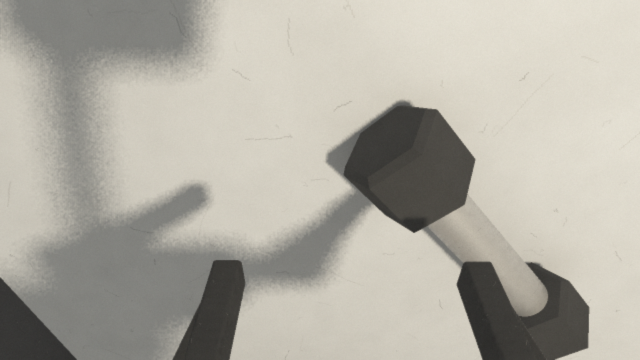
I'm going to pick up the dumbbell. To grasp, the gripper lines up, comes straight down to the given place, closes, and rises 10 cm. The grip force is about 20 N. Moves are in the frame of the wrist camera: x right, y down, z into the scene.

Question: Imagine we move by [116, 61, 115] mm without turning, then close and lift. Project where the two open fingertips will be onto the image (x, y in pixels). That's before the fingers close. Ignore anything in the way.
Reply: [463, 323] and [576, 324]

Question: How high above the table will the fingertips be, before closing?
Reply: 17 mm

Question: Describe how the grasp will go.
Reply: It slips out as the fingers close.

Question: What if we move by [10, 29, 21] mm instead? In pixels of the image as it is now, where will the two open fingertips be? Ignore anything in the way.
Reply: [279, 333] and [463, 335]

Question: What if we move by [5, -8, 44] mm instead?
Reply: [275, 229] and [434, 230]

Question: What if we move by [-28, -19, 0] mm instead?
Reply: [158, 215] and [373, 216]

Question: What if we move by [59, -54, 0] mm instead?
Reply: [420, 107] and [636, 108]
